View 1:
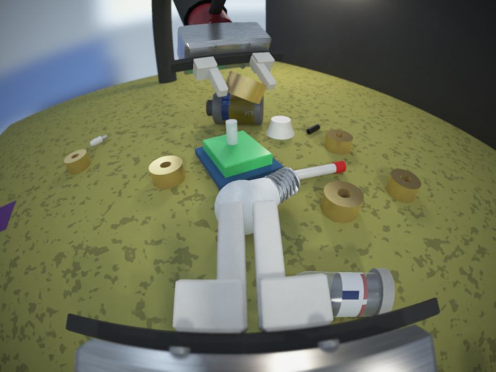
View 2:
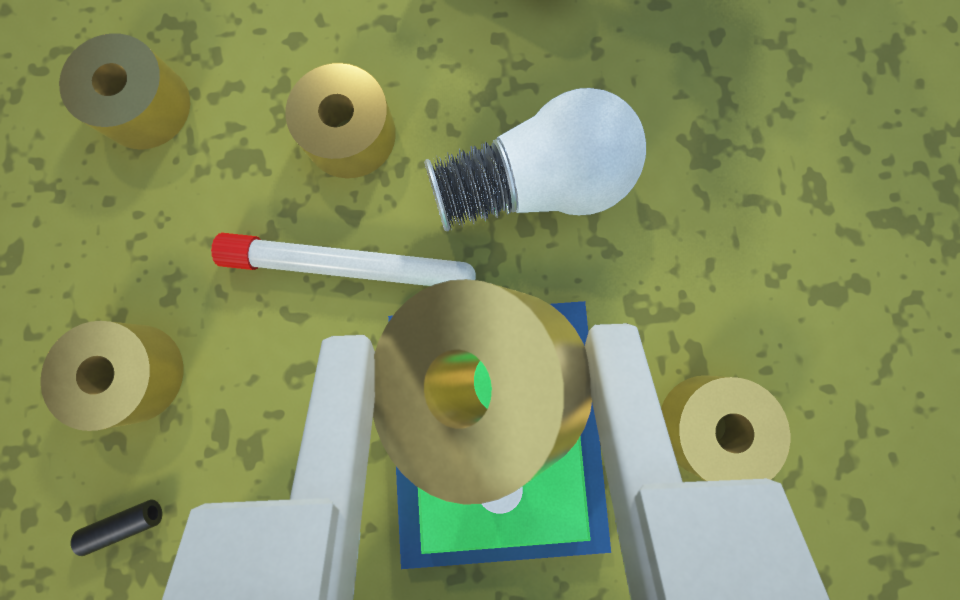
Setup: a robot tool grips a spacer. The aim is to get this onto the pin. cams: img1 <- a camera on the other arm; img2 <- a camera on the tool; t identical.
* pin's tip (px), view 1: [231, 121]
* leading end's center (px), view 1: [241, 96]
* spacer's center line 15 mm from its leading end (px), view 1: [247, 81]
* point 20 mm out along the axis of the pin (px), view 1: [230, 103]
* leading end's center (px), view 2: [502, 381]
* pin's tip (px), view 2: [499, 489]
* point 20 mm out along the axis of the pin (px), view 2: [503, 514]
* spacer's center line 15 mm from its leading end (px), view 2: [466, 387]
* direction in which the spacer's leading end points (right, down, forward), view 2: [0.45, 0.09, 0.89]
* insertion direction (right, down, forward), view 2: [0.00, 0.13, 0.99]
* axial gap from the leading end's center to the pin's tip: 35.5 mm
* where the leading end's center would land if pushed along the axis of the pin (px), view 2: [496, 375]
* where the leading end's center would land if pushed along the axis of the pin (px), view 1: [242, 131]
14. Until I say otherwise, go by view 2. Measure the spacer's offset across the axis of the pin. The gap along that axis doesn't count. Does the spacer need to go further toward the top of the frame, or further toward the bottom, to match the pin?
Further toward the bottom
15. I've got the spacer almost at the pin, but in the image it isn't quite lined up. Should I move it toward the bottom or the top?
bottom
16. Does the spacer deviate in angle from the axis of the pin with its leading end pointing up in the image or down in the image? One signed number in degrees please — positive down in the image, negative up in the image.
-1
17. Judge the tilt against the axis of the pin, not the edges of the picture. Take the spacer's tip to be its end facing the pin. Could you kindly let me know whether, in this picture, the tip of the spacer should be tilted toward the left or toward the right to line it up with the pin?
The tip should be tilted toward the left.
